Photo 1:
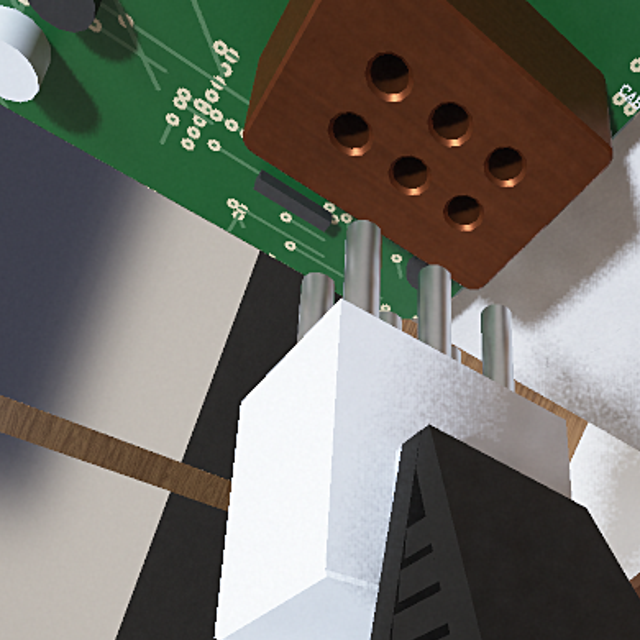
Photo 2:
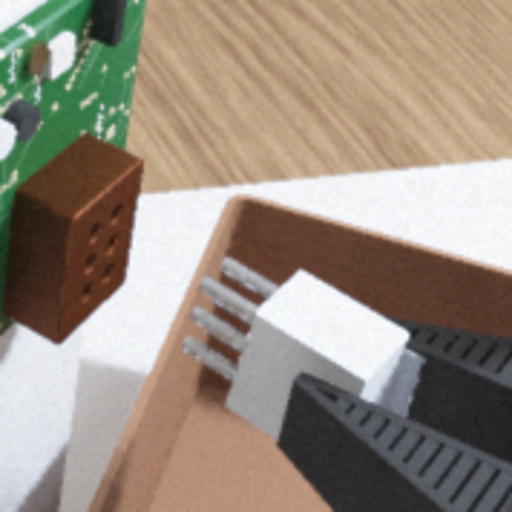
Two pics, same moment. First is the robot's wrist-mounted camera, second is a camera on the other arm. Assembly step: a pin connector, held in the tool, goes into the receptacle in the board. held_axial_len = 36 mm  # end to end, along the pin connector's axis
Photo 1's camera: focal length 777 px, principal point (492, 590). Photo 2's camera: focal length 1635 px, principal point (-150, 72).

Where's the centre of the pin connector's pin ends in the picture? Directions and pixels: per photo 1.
(409, 300)

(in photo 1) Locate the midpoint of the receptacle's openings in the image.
(429, 151)

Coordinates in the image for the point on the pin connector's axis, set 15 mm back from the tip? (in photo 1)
(407, 426)

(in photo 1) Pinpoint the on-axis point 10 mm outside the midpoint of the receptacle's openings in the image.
(426, 210)

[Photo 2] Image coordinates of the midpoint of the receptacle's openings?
(101, 253)

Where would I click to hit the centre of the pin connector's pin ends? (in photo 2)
(204, 303)

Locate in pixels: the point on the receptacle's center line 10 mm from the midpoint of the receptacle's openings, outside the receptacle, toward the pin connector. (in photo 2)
(142, 275)

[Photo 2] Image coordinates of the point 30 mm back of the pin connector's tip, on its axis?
(339, 386)

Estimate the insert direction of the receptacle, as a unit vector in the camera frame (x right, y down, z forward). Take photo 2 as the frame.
[-0.76, -0.38, 0.52]

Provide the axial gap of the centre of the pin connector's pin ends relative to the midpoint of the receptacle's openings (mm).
24.2 mm

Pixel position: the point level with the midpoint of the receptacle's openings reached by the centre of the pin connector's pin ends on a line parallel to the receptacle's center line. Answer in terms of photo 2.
(101, 249)

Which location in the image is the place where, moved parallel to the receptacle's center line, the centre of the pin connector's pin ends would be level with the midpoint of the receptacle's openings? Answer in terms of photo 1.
(419, 144)

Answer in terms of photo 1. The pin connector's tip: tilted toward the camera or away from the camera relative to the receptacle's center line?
toward

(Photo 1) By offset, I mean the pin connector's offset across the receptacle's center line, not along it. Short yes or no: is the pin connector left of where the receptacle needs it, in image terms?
Yes

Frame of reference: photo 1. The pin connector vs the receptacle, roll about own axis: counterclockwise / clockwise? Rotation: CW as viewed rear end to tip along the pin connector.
clockwise

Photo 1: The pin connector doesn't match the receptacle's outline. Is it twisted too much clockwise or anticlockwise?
clockwise

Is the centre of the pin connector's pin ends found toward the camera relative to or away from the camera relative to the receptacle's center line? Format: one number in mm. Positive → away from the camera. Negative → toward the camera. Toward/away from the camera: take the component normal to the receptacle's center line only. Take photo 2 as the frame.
-1.0

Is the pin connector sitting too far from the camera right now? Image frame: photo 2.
No
